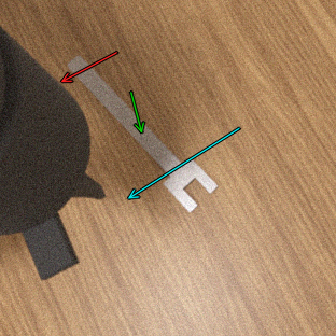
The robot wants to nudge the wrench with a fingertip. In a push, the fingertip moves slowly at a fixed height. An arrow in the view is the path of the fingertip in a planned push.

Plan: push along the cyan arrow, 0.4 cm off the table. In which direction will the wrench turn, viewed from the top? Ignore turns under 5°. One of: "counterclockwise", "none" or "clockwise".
clockwise
